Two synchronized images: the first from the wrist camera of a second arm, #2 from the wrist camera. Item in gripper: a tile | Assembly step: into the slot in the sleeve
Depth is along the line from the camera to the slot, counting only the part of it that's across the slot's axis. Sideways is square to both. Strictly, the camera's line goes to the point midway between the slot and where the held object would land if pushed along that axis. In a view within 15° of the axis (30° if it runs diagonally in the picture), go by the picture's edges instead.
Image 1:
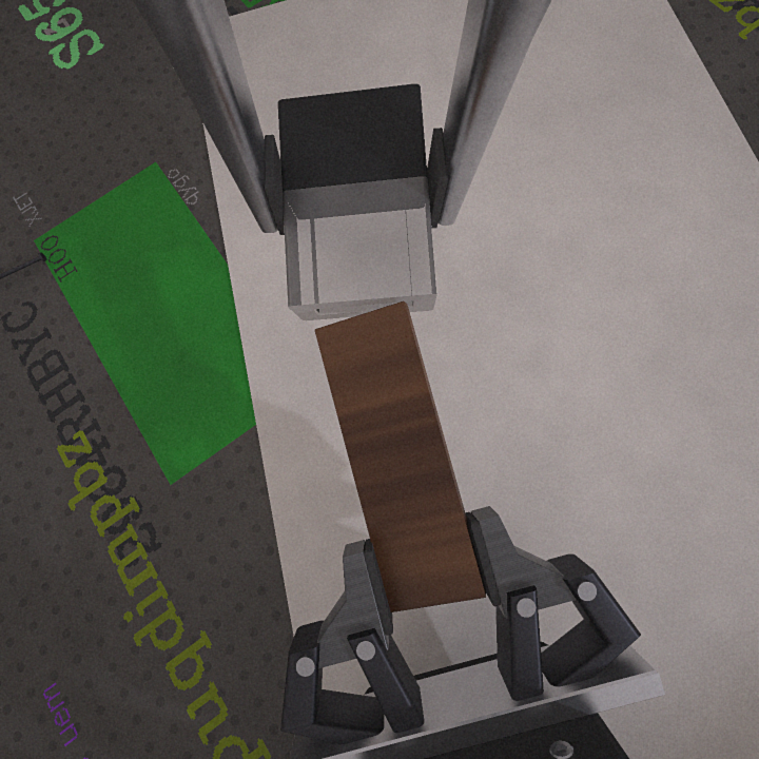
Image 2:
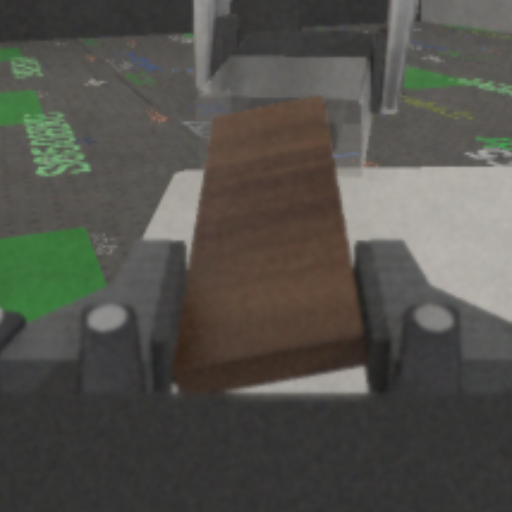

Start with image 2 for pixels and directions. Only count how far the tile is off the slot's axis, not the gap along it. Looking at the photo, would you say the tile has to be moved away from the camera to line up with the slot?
Yes
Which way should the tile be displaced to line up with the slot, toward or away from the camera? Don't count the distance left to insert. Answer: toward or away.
away
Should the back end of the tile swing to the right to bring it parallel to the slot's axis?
No
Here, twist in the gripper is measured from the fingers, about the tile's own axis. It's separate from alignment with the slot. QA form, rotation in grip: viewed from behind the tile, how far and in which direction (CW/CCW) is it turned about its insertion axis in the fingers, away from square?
13° CCW
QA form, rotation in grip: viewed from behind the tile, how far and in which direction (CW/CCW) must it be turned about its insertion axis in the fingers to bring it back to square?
13° CW
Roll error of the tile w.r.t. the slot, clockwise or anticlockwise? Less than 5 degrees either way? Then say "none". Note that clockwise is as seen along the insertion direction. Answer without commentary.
Anticlockwise
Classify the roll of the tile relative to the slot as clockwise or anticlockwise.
Anticlockwise
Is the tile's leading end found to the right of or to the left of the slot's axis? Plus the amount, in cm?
Left, 0.4 cm
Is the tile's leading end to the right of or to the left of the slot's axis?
Left
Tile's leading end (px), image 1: (360, 316)
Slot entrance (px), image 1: (364, 308)
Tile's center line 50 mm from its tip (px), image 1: (410, 498)
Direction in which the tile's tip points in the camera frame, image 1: [-0.26, -0.96, 0.05]
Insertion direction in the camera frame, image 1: [-0.07, -0.99, 0.09]
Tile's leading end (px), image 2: (270, 115)
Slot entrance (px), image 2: (277, 136)
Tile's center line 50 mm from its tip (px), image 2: (270, 243)
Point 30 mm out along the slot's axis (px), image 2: (249, 197)
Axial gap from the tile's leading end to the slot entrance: 0.4 cm
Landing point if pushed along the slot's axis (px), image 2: (273, 109)
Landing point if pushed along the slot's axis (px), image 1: (359, 302)
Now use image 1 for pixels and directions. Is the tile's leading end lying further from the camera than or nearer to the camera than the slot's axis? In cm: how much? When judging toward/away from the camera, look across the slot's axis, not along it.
Nearer, 0.7 cm
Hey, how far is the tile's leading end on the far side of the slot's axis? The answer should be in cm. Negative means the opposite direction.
-0.7
